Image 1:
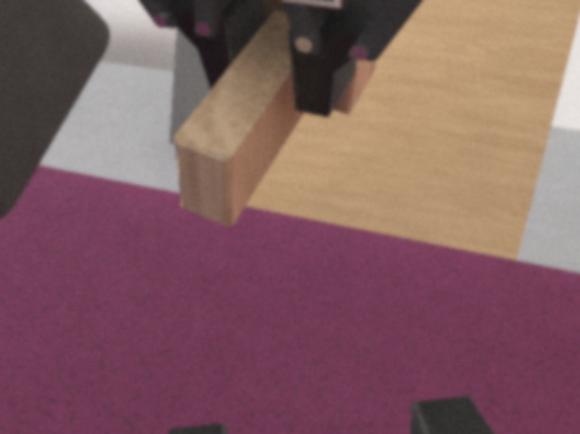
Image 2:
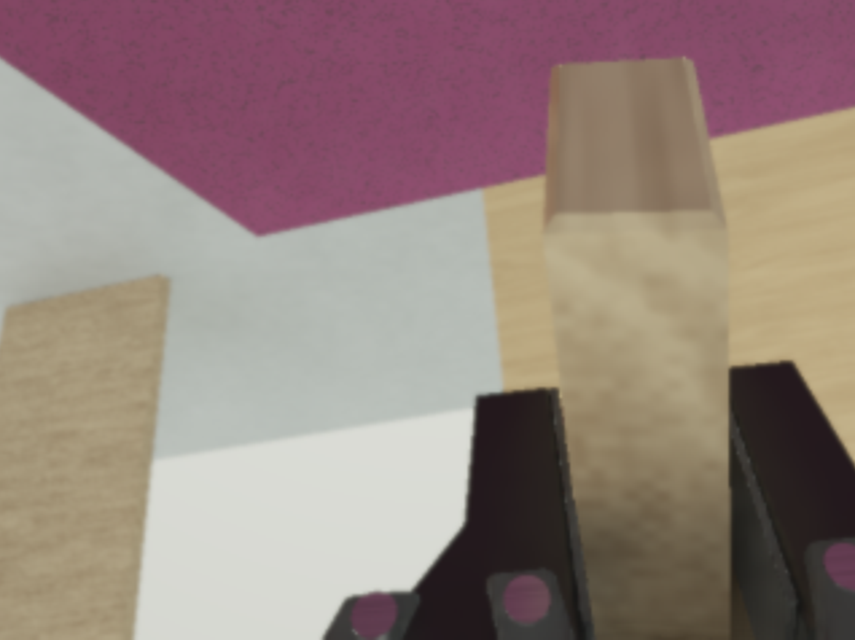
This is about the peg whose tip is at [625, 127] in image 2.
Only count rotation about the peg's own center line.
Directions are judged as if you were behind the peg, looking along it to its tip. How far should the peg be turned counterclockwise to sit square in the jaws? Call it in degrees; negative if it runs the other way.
-8

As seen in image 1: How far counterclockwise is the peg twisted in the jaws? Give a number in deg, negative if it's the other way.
-8

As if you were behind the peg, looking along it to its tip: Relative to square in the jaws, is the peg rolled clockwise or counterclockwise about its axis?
counterclockwise

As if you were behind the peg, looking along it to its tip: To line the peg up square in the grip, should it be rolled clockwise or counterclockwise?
clockwise
